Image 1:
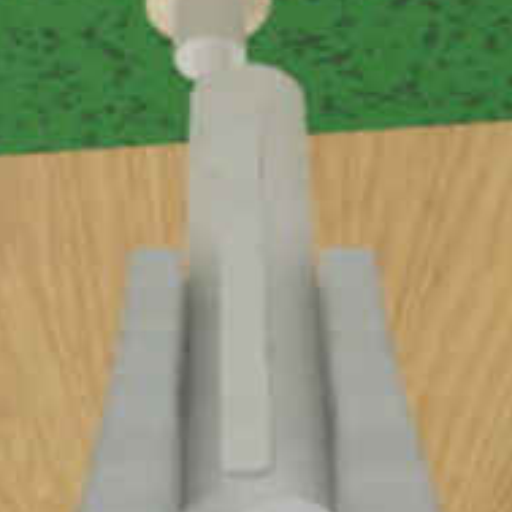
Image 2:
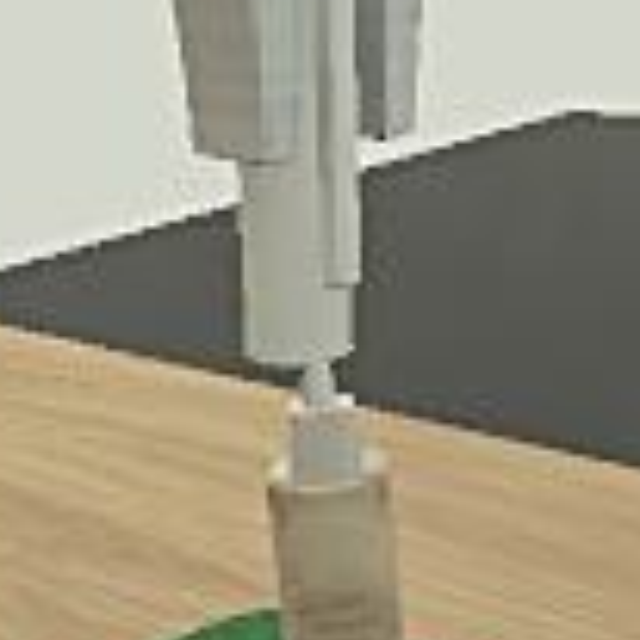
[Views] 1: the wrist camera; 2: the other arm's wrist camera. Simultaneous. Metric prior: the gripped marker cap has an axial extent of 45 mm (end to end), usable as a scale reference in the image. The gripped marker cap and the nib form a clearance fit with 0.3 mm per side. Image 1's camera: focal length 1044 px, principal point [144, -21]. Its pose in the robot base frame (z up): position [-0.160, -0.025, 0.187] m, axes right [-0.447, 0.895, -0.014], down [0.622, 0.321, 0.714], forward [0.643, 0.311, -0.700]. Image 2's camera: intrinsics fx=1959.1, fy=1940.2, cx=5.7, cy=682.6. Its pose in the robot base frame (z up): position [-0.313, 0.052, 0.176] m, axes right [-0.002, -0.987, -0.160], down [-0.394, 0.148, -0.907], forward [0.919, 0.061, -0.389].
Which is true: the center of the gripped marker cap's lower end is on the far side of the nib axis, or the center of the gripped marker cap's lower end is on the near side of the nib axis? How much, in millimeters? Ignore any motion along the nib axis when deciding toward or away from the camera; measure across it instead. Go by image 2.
4.0 mm to the near side
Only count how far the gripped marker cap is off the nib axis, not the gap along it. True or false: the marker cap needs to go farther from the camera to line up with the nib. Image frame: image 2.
True
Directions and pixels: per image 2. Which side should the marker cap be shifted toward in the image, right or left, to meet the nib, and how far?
Right, 1.8 mm
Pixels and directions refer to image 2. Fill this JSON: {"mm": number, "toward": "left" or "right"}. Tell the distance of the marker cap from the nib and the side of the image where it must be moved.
{"mm": 1.8, "toward": "right"}
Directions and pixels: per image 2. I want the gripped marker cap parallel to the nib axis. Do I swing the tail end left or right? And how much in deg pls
4° left
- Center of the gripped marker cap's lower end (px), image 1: [246, 99]
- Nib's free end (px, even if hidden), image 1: [212, 95]
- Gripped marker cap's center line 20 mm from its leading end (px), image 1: [250, 254]
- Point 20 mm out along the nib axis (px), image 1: [218, 250]
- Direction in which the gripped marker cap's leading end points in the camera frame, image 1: [0.05, -0.67, 0.74]
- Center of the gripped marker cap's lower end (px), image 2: [299, 352]
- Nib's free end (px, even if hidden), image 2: [315, 361]
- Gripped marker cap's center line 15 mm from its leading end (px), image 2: [294, 228]
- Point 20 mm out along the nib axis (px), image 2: [298, 198]
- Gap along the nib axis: 2.4 mm
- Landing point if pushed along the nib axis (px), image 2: [301, 371]
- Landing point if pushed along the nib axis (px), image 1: [245, 82]
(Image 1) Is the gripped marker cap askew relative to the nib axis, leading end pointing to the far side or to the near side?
Far side
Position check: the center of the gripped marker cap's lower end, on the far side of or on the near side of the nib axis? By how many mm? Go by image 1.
2.1 mm to the near side
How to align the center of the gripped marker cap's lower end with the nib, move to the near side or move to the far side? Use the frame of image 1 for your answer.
Far side
